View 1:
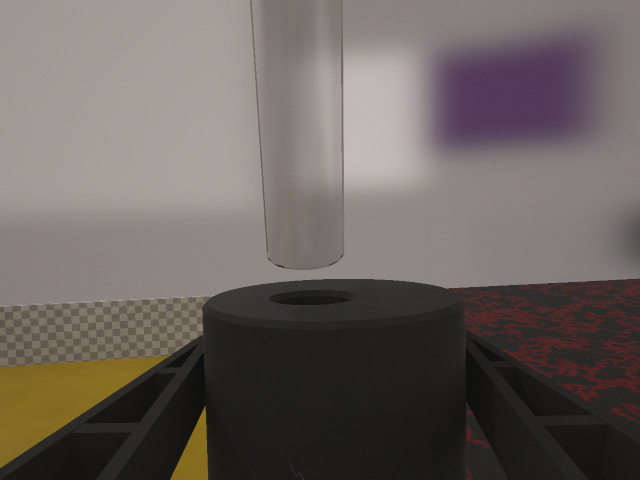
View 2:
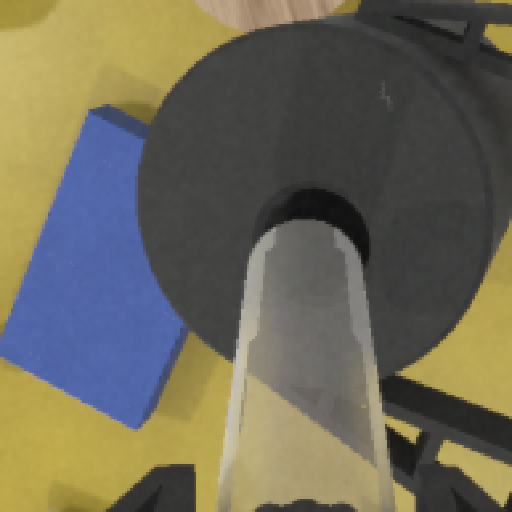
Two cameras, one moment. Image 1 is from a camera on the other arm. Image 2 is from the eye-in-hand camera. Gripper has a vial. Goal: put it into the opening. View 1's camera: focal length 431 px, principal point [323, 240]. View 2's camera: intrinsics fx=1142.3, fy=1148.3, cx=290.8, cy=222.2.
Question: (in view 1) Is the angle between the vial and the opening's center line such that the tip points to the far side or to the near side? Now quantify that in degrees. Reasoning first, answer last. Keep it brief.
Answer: If it were straight, the vial would be seen about 86° from end-on
It's seen about 69° from end-on
Its back end leans 86 - 69 = 17° to the near side, so its tip points to the far side
Answer: far side, 17 degrees
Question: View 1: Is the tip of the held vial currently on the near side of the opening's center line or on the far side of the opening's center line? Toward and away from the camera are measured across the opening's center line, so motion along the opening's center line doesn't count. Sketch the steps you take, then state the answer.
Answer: View 1: tip at [305, 256], opening at [313, 296]
View 2: tip at [304, 272], opening at [313, 245]
Let g be the gap along the axis, d the offset away from view 1's camera, and s the offset to the right in view 1
s ≈ -1.7 mm
In view 1 it looks 10.0 mm out along the axis: 0.99 g + 0.16 d = 10.0
In view 2 it looks 2.5 mm across the axis (down is positive): -0.87 d - 0.49 s = 2.5
Solving: g = 10.4 mm, d = -1.9 mm
Answer: near side
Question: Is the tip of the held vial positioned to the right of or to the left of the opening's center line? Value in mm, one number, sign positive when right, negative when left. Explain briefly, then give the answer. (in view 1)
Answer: Tip at [305, 256], opening at [313, 296]
Gap along the axis ≈ 10.5 mm
Pushed straight in, it lands at [306, 298]
Its miss has a component of 6.8 px left
Scale that way ≈ 3.93 px/mm
Offset = 6.8 / 3.93 = 1.7 mm
Answer: -1.7
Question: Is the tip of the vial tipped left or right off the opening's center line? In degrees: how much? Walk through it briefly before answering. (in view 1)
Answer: Tip at [305, 256]
50 mm back along its center line: [297, 39]
If it were straight, that would be at [300, 55]
The difference has a component of 1.6 px left
At about 4.33 px/mm, that's 1.6 / 4.33 = 0.4 mm
Its back end leans asin(0.4 / 50) = 0° that way
Answer: 0 degrees
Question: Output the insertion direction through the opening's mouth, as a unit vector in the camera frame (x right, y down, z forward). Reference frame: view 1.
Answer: [0.02, 1.00, 0.04]
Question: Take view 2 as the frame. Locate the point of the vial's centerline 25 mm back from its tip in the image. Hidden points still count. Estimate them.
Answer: [305, 330]
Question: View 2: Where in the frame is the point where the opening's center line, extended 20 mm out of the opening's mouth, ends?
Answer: [281, 273]
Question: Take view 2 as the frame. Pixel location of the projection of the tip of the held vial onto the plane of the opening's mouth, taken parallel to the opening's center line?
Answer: [320, 257]
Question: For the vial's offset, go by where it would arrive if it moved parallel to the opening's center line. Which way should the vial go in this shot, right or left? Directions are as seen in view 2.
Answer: It should go left.
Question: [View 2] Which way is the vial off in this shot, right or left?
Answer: It's off to the right.
